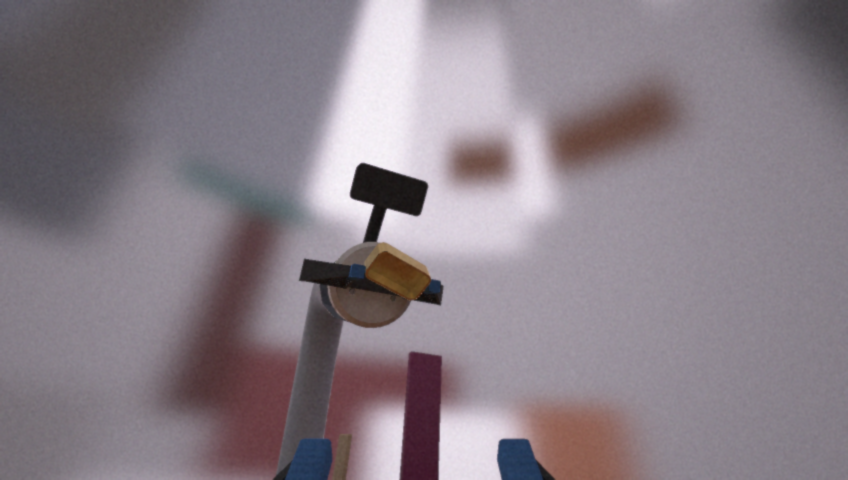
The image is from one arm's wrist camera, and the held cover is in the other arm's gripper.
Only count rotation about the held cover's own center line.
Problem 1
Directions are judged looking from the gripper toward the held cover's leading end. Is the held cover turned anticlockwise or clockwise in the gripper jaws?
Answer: anticlockwise
